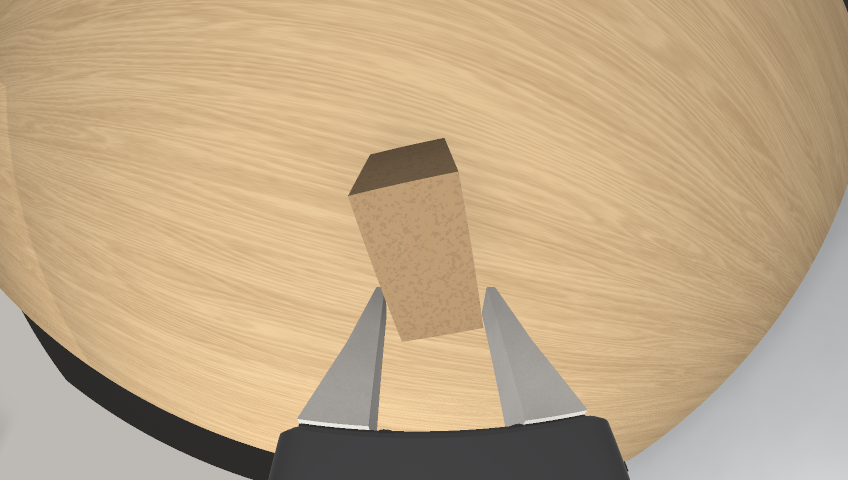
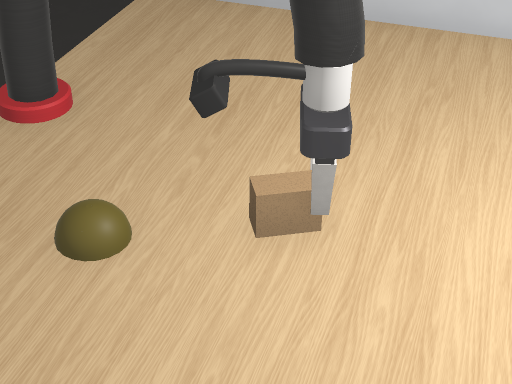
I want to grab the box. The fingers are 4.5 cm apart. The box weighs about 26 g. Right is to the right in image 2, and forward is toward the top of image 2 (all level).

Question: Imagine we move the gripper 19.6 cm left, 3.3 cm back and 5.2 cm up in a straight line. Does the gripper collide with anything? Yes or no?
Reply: No
